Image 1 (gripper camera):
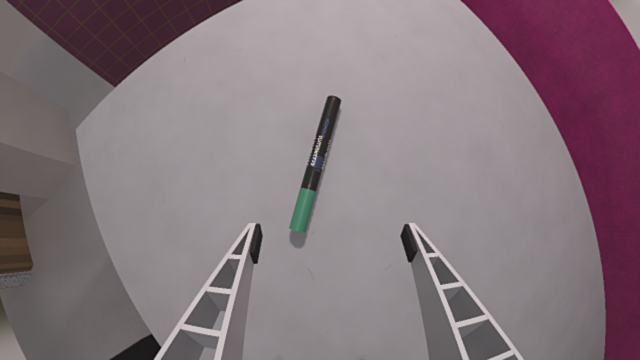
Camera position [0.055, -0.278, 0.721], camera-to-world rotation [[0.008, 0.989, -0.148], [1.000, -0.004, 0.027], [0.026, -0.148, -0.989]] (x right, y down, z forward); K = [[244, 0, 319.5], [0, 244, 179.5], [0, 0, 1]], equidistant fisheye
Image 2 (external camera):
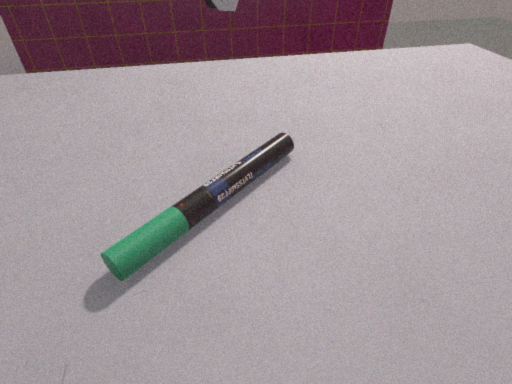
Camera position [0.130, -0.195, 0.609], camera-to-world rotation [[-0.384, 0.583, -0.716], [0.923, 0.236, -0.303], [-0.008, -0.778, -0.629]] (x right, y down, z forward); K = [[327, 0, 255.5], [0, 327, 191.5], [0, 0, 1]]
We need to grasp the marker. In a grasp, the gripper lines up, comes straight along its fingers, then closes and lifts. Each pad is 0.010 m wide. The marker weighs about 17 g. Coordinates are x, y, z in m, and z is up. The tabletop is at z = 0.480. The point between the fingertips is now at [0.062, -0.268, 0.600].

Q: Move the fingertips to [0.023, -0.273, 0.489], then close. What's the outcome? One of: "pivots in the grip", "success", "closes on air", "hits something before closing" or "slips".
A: success

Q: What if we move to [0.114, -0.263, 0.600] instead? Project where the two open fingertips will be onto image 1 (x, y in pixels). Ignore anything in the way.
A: [273, 325] and [406, 320]

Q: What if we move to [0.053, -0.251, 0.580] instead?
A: [298, 212] and [416, 212]
